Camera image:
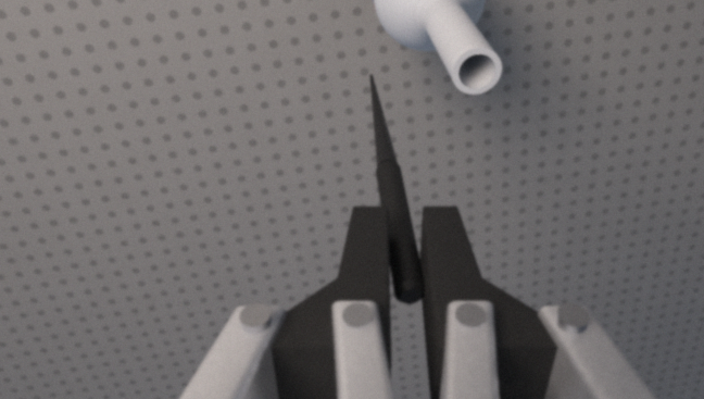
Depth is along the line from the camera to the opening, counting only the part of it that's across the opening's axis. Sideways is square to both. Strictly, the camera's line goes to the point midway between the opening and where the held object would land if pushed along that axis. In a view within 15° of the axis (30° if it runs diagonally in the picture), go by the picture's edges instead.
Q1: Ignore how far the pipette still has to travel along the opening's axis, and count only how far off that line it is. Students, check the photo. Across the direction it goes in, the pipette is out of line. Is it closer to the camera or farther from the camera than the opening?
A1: Closer
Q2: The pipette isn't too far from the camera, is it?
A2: No, it isn't.
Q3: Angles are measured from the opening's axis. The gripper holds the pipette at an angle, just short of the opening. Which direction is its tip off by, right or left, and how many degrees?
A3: Right, 2 degrees
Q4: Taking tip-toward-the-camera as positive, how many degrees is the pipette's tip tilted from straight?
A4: 2 degrees
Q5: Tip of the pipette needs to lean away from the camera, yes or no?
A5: Yes
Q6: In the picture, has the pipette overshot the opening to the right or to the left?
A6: It has overshot to the left.
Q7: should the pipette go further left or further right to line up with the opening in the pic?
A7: further right
